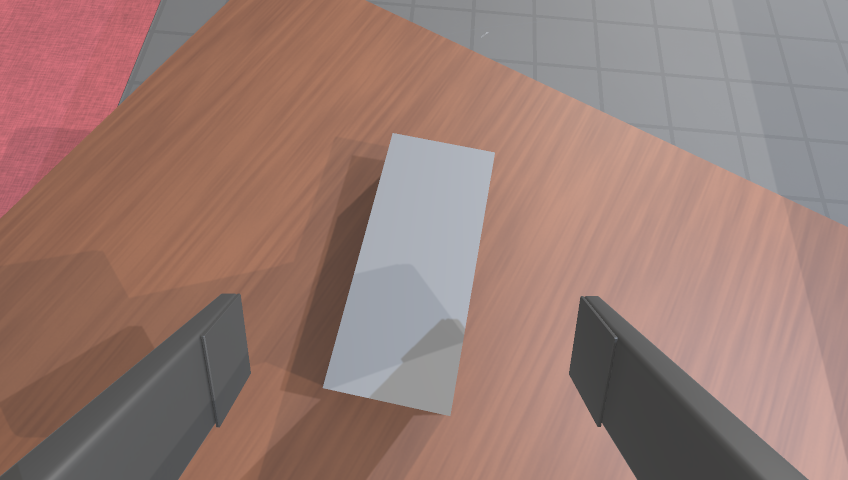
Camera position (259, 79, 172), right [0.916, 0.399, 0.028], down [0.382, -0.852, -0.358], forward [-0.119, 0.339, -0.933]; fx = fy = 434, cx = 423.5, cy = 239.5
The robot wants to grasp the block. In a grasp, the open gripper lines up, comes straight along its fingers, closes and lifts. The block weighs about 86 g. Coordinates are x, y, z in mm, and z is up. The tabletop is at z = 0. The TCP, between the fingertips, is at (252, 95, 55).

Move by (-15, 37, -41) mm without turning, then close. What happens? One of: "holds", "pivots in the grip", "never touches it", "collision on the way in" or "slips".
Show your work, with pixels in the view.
Open fingertips: (301, 245) and (526, 247)
Their height above the table: 14 mm
Way in: clear.
The fingers overlap it by 22 mm from their tips.
Width at the pads: 48 mm
Once gripped, the pads press on it head-on.
Weight: about 86 g
Center of mass: (417, 267)
The pads can hold that.
Answer: holds

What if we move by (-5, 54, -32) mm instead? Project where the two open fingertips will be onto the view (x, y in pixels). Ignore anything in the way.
(342, 209) and (572, 212)

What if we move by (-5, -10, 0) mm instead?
(207, 364) and (544, 365)

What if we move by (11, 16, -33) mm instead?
(333, 320) and (584, 322)

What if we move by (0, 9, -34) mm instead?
(296, 325) and (547, 326)

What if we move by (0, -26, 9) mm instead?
(168, 437) and (555, 437)

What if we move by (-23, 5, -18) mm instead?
(212, 298) and (490, 300)

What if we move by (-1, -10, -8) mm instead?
(233, 369) and (549, 370)

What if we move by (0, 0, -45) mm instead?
(290, 354) and (530, 355)
